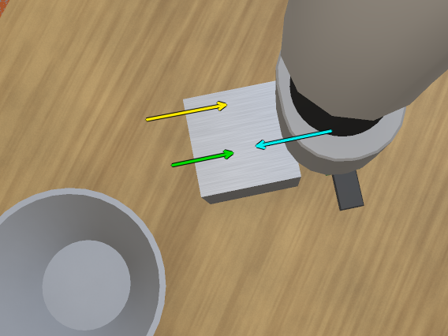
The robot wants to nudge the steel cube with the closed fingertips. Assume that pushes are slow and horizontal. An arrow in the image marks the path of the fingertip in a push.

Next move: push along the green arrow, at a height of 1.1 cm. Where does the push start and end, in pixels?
From (172, 165) to (231, 153)

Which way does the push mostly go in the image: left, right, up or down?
right

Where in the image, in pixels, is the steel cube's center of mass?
(243, 145)

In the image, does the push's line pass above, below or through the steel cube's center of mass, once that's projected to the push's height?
Through it

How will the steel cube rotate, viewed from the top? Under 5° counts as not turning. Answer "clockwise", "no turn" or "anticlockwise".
no turn
